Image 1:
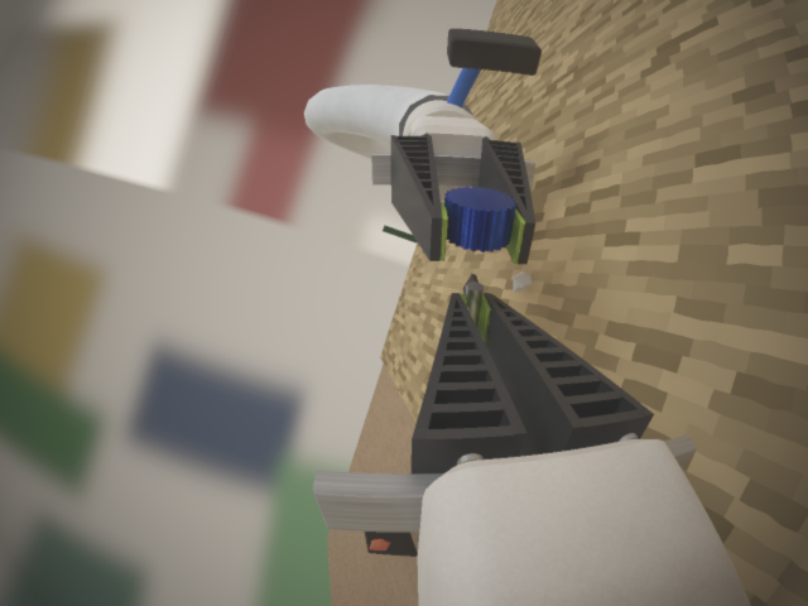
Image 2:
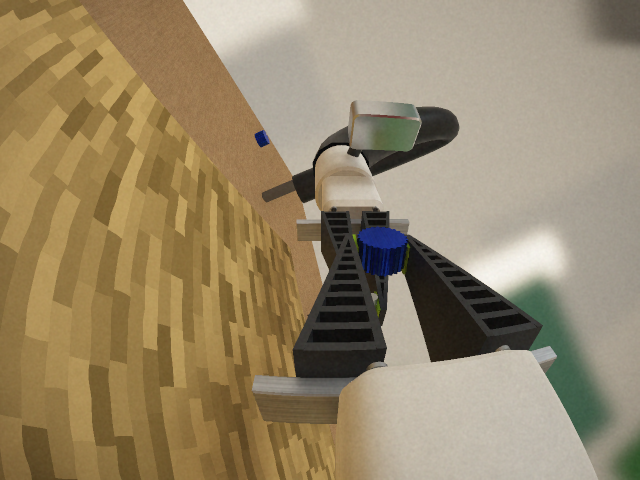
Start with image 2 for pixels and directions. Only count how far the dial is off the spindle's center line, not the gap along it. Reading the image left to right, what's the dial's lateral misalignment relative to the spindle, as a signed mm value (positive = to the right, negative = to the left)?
+2.0 mm
